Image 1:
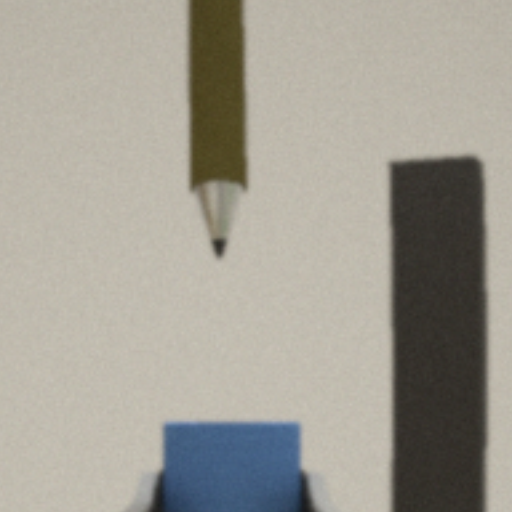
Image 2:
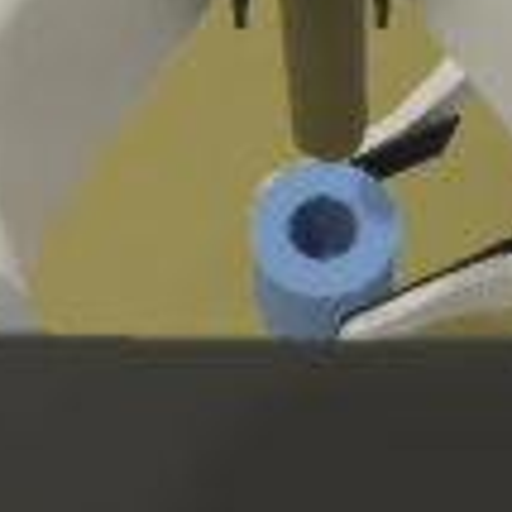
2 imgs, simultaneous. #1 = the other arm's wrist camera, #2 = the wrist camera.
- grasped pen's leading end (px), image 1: [219, 258]
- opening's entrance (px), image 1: [232, 422]
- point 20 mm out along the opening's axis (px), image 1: [232, 305]
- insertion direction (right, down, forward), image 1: [0.00, 1.00, 0.06]
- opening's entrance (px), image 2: [323, 226]
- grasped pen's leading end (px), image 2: [331, 163]
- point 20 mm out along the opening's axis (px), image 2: [324, 174]
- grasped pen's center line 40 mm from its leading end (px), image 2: [324, 36]
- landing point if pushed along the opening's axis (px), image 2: [329, 238]
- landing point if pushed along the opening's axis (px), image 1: [219, 422]
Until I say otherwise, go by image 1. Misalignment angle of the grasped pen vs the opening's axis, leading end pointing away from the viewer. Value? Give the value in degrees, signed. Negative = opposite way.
-3
